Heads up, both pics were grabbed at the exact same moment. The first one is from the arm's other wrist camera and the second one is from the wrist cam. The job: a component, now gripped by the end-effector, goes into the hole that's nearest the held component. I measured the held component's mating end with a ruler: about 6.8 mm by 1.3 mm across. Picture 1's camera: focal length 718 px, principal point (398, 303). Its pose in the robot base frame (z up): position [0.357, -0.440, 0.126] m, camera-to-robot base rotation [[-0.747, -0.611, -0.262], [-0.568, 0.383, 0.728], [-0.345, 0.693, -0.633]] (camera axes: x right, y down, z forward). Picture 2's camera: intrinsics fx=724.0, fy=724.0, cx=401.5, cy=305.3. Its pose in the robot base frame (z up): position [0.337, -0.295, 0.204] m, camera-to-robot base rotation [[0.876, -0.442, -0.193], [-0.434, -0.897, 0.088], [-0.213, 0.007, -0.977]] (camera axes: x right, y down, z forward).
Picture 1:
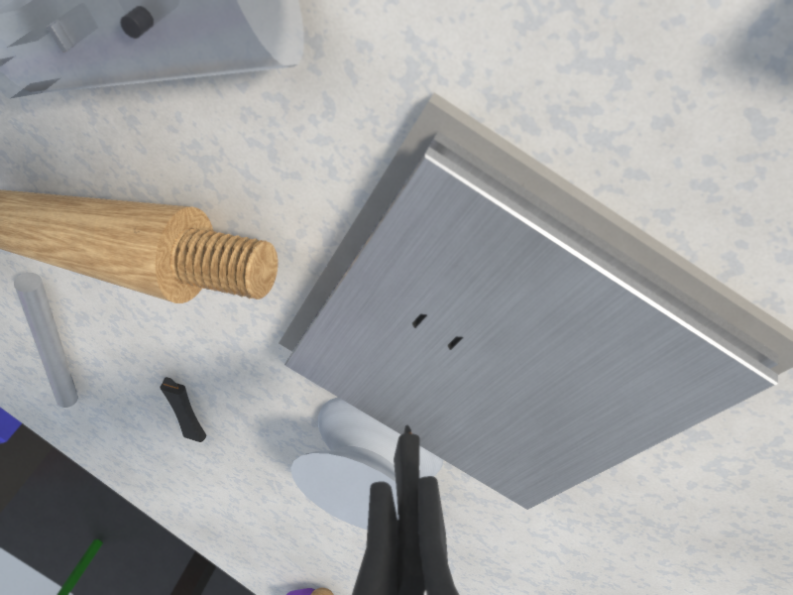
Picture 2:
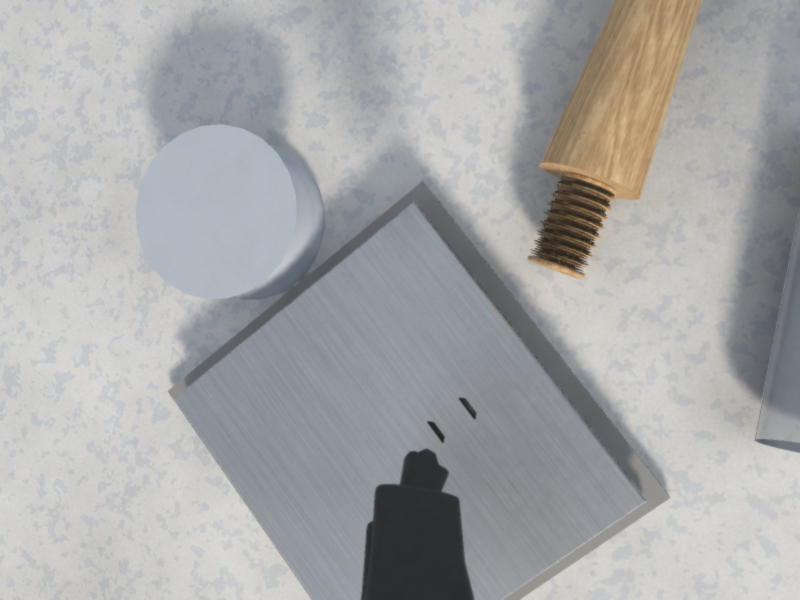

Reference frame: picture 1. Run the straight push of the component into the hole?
No. Swing the component's rear end 19° to the left and 14° further from the camera, pivoting on its tip. Twist it 19° clockwise, as seen from its rear end. Shift the component 2.8 mm to the right and 2.4 mm further from the camera. Then push it straight in.
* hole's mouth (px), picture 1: (454, 342)
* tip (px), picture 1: (405, 429)
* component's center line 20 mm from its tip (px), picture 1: (408, 503)
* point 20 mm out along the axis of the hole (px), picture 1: (429, 404)
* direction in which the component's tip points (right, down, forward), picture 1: [-0.02, -0.61, 0.79]
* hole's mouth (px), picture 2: (436, 430)
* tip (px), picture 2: (430, 451)
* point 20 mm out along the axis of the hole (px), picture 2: (423, 445)
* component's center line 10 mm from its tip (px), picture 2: (422, 478)
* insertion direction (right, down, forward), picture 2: [0.21, -0.01, 0.98]
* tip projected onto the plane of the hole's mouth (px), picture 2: (450, 428)
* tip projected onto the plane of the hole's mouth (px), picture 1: (446, 332)
